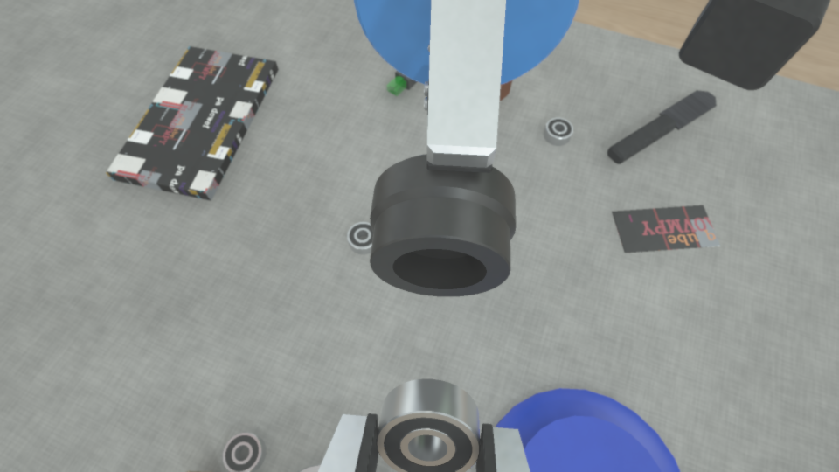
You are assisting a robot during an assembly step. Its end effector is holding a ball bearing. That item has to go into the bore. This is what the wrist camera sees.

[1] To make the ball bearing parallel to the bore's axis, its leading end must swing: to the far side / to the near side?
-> Near side
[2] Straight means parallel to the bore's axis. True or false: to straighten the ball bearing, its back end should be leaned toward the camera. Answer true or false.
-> false
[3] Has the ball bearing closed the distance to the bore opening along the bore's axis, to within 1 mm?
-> No
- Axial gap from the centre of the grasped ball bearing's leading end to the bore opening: 33.4 mm
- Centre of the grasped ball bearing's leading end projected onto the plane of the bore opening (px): x=437, y=288
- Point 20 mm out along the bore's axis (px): x=434, y=347
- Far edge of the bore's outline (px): x=438, y=289
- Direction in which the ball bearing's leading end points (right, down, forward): [0.08, -0.49, 0.87]
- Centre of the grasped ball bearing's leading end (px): x=430, y=414
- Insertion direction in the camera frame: [0.08, -0.88, 0.47]
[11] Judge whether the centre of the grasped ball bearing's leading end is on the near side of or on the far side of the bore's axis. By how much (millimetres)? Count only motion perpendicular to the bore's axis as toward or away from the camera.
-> 11.8 mm to the far side
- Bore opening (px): x=439, y=270
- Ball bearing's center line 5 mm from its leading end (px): x=428, y=431
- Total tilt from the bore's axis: 33 deg
